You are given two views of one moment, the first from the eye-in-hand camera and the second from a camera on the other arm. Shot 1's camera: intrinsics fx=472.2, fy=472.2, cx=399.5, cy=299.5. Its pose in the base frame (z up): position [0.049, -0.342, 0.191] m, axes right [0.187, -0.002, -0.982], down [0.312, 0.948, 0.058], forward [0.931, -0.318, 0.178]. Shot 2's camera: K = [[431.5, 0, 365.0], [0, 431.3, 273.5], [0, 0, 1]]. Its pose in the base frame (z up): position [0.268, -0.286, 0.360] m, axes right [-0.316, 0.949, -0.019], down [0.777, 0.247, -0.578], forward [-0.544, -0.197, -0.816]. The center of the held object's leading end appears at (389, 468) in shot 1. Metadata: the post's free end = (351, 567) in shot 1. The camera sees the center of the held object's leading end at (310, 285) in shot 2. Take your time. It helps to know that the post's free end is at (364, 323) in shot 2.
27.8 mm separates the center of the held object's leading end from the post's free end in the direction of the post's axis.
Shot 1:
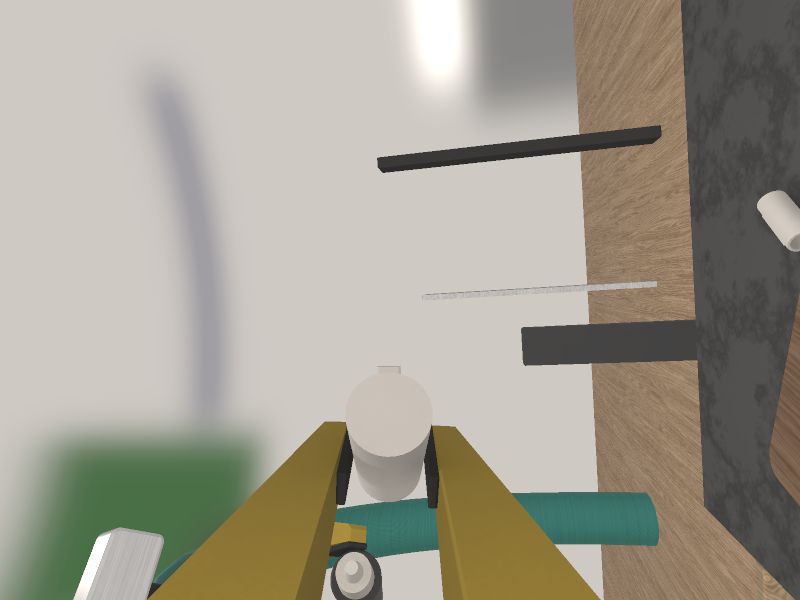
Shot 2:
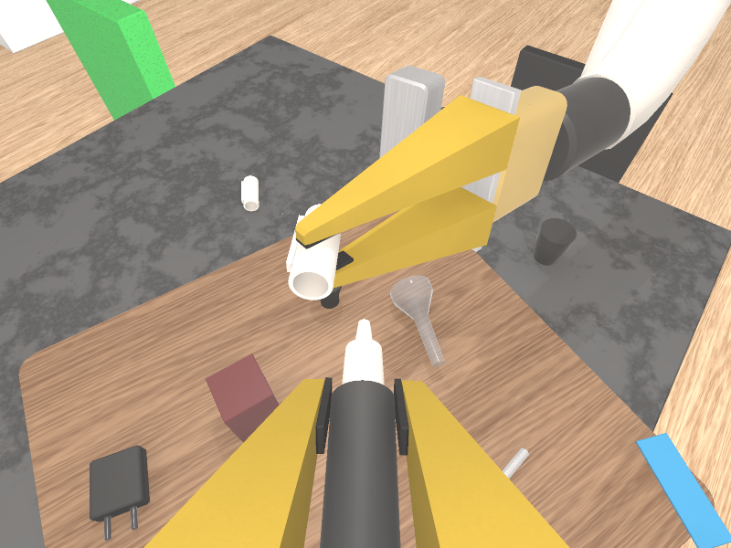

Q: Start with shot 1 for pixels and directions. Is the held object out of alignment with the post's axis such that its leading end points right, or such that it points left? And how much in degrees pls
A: 0.5° right
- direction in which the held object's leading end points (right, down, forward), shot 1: [-0.02, 0.56, 0.83]
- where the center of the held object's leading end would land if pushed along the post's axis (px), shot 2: (302, 341)
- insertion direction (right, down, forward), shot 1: [-0.03, 0.59, 0.81]
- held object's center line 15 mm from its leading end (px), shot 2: (315, 259)

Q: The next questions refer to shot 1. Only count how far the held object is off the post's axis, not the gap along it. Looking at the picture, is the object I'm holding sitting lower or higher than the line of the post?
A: higher

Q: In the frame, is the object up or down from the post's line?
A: It's up from the line in the frame.
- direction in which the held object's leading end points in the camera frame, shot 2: [-0.05, 0.68, -0.73]
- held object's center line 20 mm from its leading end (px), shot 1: (389, 446)

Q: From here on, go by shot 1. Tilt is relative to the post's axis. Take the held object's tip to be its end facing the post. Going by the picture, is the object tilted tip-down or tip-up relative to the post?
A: tip-up

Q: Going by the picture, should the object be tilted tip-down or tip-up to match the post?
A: tip-down
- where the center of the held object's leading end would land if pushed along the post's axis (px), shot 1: (388, 494)
